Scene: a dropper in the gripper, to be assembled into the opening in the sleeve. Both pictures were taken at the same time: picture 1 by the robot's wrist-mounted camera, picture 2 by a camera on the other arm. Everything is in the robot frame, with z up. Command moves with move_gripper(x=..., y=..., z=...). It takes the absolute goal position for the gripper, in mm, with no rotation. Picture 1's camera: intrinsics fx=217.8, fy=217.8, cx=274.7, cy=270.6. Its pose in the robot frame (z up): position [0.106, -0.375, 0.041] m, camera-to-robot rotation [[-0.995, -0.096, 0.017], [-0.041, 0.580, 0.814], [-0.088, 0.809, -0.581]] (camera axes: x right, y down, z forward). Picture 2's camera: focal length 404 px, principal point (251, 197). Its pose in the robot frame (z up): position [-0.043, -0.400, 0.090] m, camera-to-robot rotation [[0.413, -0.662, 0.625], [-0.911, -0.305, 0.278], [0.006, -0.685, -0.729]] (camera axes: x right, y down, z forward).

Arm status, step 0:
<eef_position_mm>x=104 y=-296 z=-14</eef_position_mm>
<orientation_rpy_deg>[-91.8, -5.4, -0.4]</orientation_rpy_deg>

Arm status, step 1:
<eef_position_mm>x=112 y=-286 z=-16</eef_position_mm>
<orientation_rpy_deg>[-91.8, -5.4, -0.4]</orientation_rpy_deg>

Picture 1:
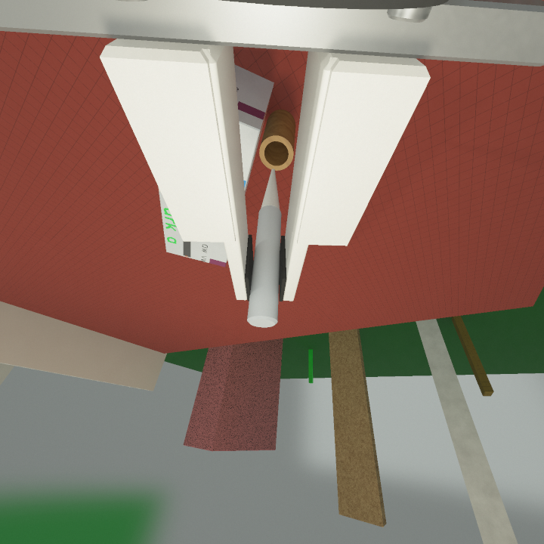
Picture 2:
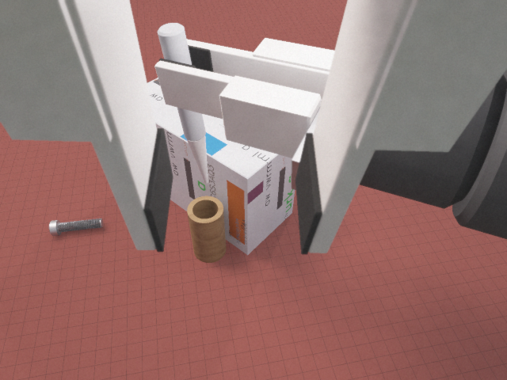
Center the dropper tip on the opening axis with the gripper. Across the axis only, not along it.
move_gripper(x=112, y=-283, z=-16)
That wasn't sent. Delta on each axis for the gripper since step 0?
x=8 y=10 z=-2
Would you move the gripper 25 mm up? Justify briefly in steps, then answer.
Now at x=112 y=-286 z=-16
Move by x=0 y=0 z=25
x: 112 + 0 = 112
y: -286 + 0 = -286
z: -16 + 25 = 9
Answer: move_gripper(x=112, y=-286, z=9)
